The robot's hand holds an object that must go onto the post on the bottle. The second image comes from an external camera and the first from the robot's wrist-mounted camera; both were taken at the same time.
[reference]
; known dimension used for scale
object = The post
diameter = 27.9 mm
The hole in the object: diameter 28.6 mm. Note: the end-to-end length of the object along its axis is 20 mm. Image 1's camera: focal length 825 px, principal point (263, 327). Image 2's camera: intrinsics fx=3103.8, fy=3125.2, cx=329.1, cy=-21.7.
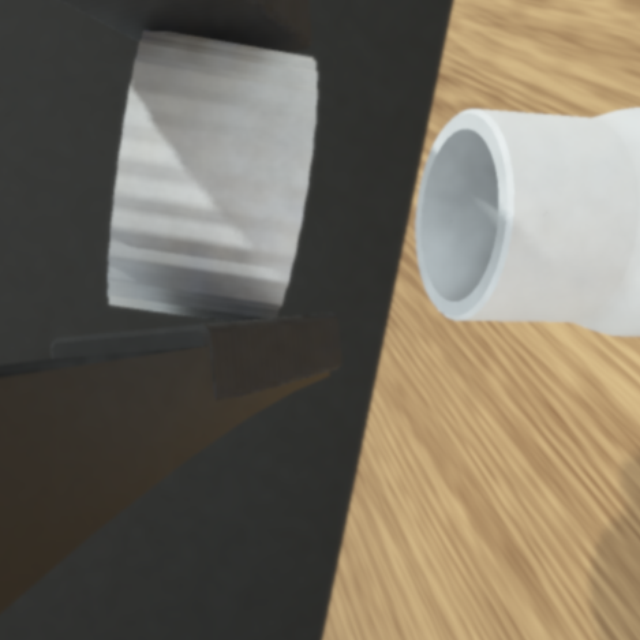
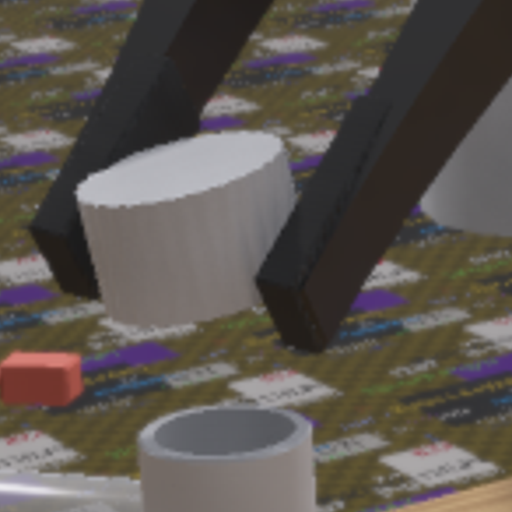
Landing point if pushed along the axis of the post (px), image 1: (458, 203)
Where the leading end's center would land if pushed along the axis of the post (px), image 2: (218, 428)
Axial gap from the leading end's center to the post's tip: 23.4 mm
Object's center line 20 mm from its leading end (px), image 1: (129, 170)
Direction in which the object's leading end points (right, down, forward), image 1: [0.98, 0.14, 0.11]
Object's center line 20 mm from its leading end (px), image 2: (179, 168)
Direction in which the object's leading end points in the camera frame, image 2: [0.22, 0.95, 0.21]
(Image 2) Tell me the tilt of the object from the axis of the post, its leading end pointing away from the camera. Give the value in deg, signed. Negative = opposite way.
1
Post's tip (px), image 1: (456, 216)
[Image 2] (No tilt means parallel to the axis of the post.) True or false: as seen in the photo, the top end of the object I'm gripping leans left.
True
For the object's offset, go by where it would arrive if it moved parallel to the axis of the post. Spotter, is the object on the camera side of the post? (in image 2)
No
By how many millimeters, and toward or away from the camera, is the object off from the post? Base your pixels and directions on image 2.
1.3 mm away from the camera.
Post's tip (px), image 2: (224, 431)
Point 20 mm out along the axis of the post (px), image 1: (312, 209)
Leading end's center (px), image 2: (209, 287)
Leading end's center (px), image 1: (287, 195)
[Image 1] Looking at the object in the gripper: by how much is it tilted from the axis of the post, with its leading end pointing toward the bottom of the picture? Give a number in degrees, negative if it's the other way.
6
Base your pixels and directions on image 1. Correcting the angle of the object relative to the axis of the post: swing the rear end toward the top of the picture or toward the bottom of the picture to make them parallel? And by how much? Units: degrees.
Down, 6°
